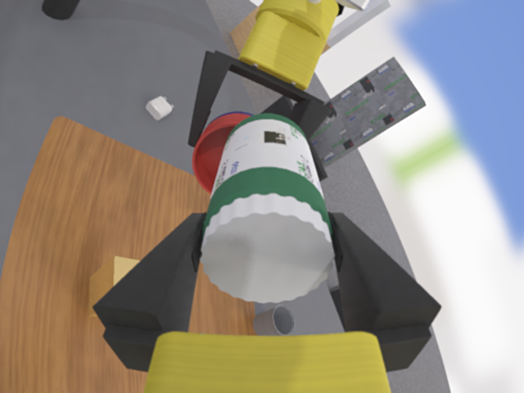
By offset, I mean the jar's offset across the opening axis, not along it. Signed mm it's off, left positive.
-22 mm
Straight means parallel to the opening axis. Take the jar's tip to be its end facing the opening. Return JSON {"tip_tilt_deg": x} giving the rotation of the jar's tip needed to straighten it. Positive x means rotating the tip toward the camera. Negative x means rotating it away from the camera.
{"tip_tilt_deg": -2}
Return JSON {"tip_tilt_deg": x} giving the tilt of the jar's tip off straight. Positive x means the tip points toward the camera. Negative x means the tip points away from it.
{"tip_tilt_deg": 2}
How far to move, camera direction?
15 mm away from the camera.
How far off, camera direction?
15 mm too close to the camera.
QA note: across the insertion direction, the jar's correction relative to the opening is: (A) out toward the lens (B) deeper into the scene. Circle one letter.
B
